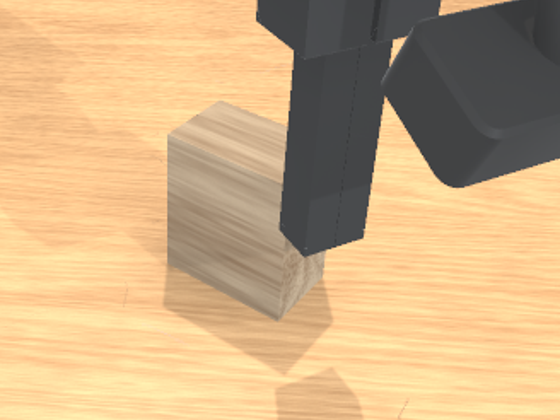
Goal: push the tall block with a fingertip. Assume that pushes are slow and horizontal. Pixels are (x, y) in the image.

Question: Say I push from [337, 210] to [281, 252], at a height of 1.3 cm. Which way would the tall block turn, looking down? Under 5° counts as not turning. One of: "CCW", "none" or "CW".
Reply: CW
